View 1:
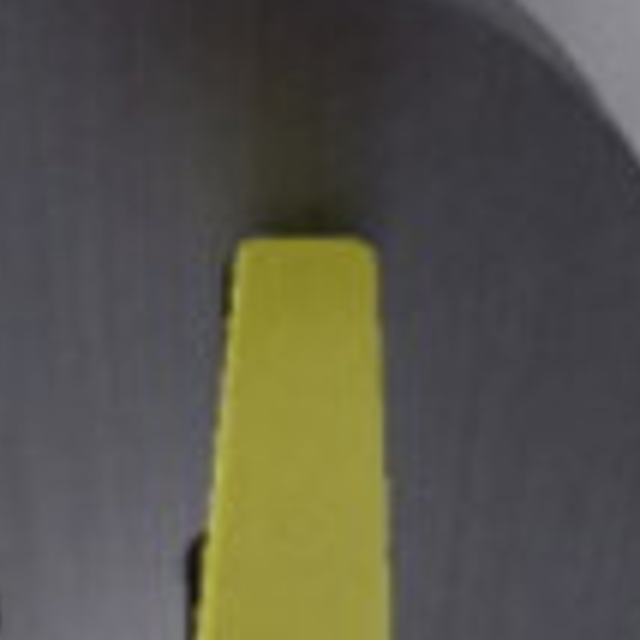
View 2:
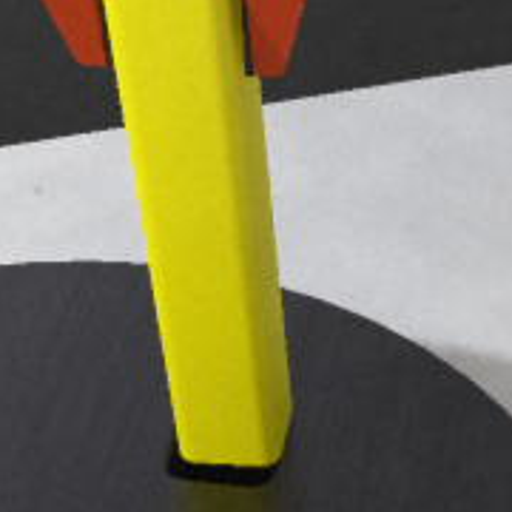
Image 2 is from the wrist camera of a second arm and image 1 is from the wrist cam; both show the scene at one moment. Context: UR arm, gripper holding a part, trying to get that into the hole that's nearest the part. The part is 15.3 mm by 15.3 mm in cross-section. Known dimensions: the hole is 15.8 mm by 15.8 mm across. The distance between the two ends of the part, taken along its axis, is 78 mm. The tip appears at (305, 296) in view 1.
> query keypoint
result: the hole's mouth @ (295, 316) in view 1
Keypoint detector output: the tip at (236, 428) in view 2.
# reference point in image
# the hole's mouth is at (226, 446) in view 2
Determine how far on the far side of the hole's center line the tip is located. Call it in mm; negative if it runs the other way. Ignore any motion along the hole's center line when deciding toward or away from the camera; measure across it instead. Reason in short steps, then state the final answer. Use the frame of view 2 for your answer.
View 2: tip at (236, 428), hole at (226, 446)
View 1: tip at (305, 296), hole at (295, 316)
Let g be the gap along the axis, d the offset away from view 2's camera, and s the offset to the right in view 2
s ≈ 1.7 mm
In view 2 it looks 2.7 mm out along the axis: 0.77 g + 0.64 d = 2.7
In view 1 it looks -2.2 mm out along the axis: 0.49 g - 0.86 d - 0.11 s = -2.2
Solving: g = 1.1 mm, d = 2.9 mm
Answer: 2.9

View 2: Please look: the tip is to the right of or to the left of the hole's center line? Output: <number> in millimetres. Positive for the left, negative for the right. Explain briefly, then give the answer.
Tip at (236, 428), hole at (226, 446)
Gap along the axis ≈ 1.1 mm
Pushed straight in, it lands at (236, 434)
Its miss has a component of 11.2 px to the right
Scale that way ≈ 6.67 px/mm
Offset = 11.2 / 6.67 = 1.7 mm
Answer: -1.7

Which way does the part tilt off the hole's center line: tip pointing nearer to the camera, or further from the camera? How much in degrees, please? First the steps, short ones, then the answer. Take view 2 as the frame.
If it were straight, the part would be seen about 51° from end-on
It's seen about 47° from end-on
Its back end leans 51 - 47 = 4° nearer to the camera, so its tip points further from the camera
Answer: further, 4°

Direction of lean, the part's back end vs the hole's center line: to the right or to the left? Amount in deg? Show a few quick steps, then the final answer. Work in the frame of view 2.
Tip at (236, 428)
50 mm back along its center line: (198, 144)
If it were straight, that would be at (226, 127)
The difference has a component of 28.2 px to the left
At about 7.76 px/mm, that's 28.2 / 7.76 = 3.6 mm
Its back end leans asin(3.6 / 50) = 4° that way, so its tip points to the right
Answer: left, 4°

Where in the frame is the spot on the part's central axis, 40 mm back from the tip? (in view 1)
(297, 543)

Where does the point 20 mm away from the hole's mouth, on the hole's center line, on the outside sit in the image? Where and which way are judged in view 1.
(302, 412)

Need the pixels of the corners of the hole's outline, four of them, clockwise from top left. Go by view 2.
(185, 409), (287, 419), (269, 486), (162, 475)

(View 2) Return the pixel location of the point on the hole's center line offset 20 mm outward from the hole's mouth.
(221, 337)

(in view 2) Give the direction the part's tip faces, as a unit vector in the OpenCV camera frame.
[0.10, 0.68, 0.73]

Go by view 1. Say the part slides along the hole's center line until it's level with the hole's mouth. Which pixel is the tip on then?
(305, 291)

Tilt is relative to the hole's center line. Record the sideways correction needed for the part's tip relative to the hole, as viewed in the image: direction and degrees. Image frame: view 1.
Left, 4°

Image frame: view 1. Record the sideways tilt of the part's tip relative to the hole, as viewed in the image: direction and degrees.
Right, 4°
